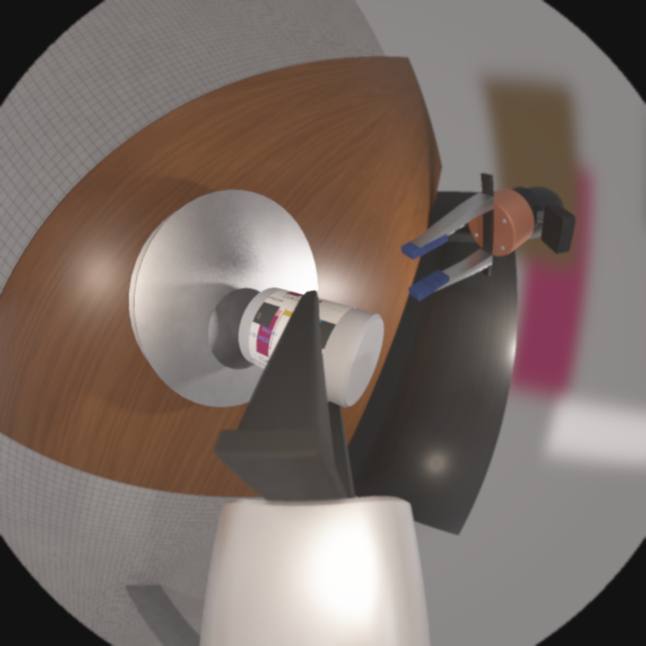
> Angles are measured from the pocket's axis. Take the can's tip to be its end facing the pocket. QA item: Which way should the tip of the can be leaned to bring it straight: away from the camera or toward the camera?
The tip should be leaned 9° away from the camera.
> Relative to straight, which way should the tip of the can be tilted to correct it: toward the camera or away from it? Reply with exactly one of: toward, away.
away
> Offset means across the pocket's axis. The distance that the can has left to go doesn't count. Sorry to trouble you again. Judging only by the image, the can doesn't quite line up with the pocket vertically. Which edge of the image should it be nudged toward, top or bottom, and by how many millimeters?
Bottom, 7.4 mm
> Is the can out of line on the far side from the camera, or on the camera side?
On the far side from the camera, 7.4 mm.
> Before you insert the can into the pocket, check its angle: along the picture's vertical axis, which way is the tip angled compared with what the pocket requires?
Up
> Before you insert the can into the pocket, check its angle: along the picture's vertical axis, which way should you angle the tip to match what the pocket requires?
Down
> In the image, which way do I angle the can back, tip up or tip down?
Tip down
